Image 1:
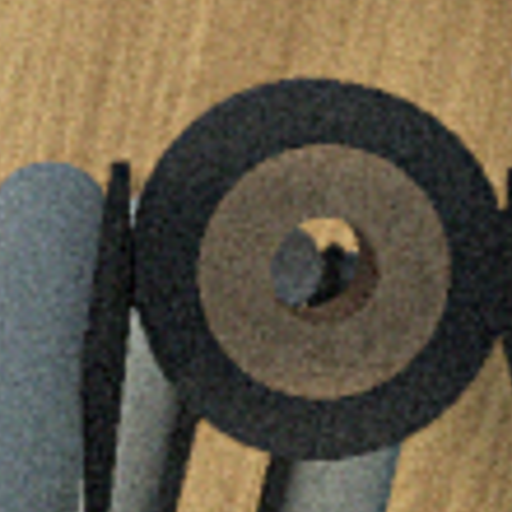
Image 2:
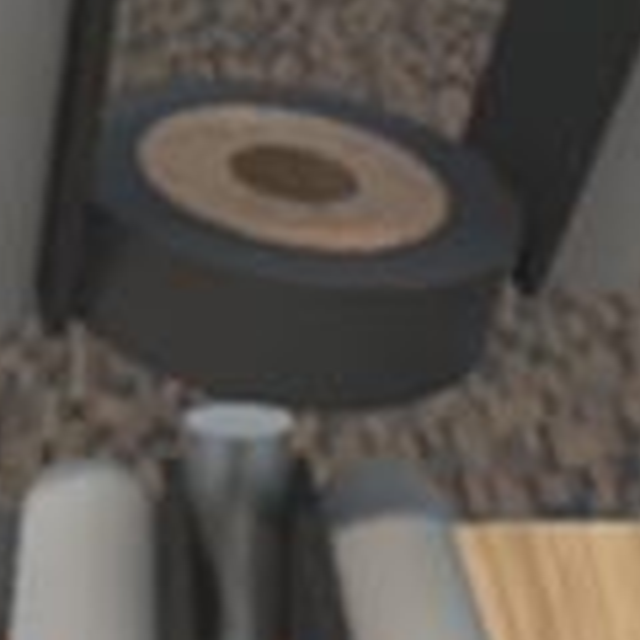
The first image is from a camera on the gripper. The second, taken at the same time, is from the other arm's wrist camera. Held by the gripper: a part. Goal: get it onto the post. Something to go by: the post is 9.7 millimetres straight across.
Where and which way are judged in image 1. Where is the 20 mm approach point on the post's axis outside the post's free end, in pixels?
[292, 236]

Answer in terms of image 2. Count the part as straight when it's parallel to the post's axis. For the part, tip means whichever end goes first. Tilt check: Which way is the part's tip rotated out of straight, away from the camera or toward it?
The tip is rotated 14° away from the camera.

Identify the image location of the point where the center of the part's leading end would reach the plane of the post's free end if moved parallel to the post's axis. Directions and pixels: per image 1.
[300, 271]

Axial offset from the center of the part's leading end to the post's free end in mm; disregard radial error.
11.6 mm

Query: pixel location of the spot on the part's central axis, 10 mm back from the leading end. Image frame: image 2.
[288, 195]

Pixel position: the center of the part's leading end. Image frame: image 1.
[307, 256]

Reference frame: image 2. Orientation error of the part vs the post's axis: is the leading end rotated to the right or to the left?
Left

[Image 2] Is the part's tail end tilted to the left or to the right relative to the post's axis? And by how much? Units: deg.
Right, 9°

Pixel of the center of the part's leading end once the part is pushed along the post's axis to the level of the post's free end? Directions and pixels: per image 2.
[264, 420]

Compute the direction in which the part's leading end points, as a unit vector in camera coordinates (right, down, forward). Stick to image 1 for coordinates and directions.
[-0.12, -0.05, 0.99]

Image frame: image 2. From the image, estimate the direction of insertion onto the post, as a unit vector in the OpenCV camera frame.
[0.00, 0.96, 0.28]

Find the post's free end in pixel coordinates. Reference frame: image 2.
[239, 419]

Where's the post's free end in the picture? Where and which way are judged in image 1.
[281, 264]

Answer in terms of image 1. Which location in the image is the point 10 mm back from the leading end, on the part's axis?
[321, 269]

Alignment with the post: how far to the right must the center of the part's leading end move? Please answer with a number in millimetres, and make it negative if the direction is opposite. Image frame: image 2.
-2.3

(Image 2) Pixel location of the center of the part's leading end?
[267, 296]

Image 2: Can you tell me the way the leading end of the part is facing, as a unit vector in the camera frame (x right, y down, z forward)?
[-0.15, 0.85, 0.51]

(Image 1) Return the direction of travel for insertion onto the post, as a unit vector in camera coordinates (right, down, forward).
[-0.04, 0.23, 0.97]

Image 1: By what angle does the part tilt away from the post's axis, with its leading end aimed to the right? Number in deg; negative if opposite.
-5

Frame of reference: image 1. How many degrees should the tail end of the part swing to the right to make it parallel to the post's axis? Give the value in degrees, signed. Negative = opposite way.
-5
